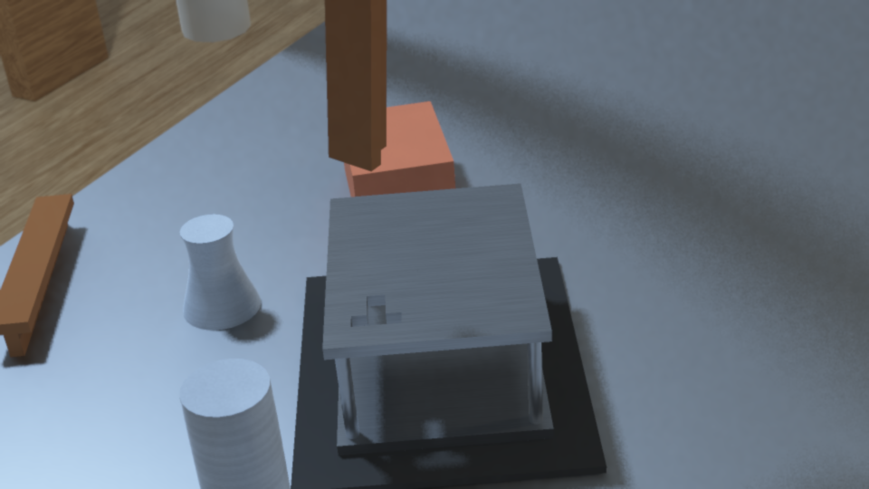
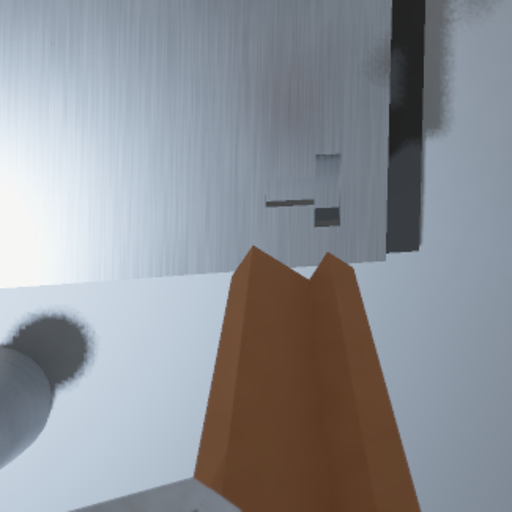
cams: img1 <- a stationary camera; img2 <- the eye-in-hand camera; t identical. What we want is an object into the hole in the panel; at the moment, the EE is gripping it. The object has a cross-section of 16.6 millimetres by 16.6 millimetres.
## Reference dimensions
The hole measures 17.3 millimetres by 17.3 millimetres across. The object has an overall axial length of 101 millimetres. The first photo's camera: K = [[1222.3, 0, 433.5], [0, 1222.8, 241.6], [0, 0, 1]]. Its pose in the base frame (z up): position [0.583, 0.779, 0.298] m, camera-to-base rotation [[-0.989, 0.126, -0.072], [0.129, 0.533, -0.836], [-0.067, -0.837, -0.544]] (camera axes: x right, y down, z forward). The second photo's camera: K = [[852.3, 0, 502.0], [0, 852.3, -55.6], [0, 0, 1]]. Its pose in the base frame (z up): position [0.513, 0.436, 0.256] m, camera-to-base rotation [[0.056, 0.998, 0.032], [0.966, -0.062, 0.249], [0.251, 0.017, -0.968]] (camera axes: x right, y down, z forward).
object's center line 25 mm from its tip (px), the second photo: [284, 341]
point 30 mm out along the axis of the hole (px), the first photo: [367, 236]
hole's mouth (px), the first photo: [376, 309]

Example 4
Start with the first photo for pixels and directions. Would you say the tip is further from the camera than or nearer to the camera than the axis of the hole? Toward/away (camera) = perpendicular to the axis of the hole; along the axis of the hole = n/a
further

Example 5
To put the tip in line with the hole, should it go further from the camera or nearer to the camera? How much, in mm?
4.6 mm nearer
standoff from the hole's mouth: 58.6 mm
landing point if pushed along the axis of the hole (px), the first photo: [380, 301]
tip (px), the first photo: [364, 154]
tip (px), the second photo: [284, 286]
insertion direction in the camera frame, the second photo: [-0.25, -0.02, 0.97]
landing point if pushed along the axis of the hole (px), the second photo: [283, 185]
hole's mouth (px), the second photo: [303, 191]

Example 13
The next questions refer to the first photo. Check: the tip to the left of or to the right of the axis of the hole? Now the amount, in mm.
2.0 mm right
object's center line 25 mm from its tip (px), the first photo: [364, 83]

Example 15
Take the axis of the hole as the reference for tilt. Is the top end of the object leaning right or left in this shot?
Right.

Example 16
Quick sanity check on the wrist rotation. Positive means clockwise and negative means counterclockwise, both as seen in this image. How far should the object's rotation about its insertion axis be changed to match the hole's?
-34°
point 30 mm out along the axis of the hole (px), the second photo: [307, 235]
